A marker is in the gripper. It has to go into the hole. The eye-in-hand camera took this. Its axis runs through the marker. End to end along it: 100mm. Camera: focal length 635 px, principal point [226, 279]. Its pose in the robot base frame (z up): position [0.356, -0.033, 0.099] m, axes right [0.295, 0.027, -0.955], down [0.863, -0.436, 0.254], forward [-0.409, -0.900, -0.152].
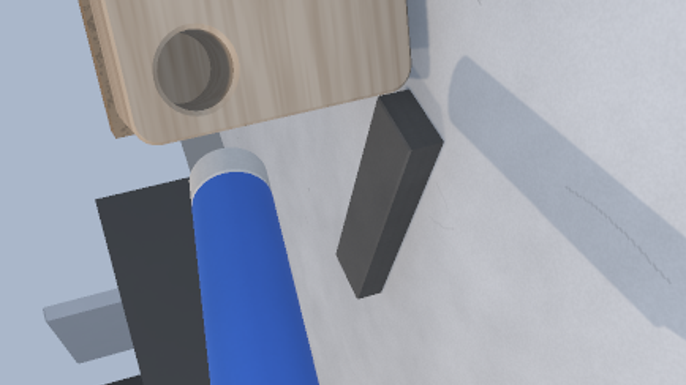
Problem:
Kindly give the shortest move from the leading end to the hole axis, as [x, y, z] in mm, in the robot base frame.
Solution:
[-16.2, 16.8, -2.5]
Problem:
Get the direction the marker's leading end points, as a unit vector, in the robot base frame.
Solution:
[-0.93, -0.31, -0.19]
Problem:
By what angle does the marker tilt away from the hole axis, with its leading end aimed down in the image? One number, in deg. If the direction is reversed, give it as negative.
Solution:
-27
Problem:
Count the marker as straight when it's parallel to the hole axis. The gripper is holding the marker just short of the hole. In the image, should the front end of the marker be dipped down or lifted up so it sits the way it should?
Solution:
down
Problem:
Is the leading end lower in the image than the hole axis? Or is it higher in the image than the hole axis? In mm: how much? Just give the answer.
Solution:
Lower, 23 mm
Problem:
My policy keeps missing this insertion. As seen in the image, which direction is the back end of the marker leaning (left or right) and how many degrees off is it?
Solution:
Left, 6 degrees
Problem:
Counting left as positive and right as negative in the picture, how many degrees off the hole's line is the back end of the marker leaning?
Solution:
6°
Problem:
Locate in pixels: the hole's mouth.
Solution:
[196, 70]
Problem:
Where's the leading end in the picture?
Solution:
[227, 177]
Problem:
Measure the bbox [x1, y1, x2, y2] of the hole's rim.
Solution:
[157, 28, 234, 111]
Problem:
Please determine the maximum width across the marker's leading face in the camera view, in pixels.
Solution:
69 px
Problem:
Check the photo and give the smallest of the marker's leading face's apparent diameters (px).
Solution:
55 px
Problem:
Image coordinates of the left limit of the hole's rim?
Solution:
[157, 71]
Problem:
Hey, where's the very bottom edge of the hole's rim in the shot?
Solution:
[197, 111]
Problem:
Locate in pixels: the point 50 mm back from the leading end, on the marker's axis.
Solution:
[257, 346]
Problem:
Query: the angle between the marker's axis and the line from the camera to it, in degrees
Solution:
38°
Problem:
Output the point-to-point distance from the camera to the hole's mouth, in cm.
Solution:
17.4 cm
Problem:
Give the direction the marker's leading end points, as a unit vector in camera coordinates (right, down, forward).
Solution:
[-0.10, -0.72, 0.69]
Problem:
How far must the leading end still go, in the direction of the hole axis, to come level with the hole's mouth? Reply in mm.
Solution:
Can't tell exactly from nearly end-on: about 19 to 37 mm. A side view would settle it.
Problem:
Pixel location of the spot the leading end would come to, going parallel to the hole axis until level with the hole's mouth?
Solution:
[204, 160]
